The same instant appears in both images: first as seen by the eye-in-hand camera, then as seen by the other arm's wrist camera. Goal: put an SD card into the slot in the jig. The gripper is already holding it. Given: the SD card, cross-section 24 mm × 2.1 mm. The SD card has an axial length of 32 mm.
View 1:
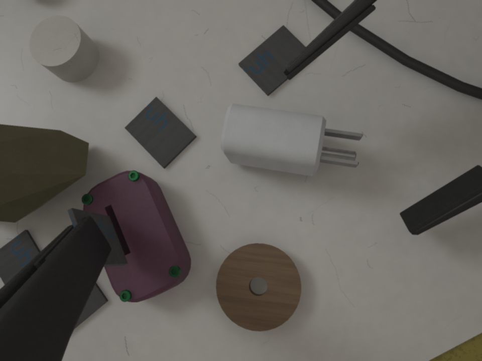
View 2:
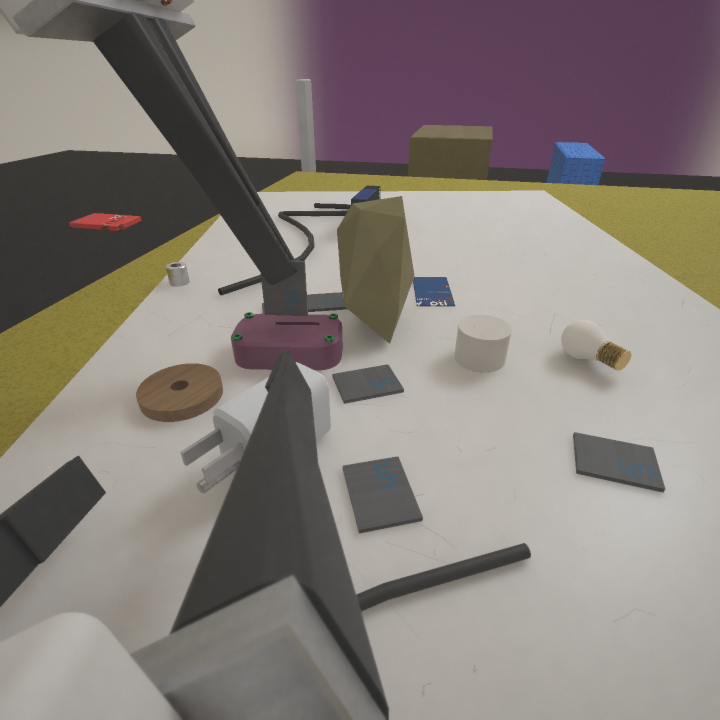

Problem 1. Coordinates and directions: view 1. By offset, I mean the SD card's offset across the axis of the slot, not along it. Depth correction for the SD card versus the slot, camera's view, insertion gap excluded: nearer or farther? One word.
farther
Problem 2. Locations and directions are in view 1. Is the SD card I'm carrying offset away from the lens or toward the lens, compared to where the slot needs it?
It's offset toward the lens.
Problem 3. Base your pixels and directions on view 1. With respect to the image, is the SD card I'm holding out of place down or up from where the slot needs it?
down
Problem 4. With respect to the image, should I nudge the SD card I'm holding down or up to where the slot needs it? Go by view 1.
up
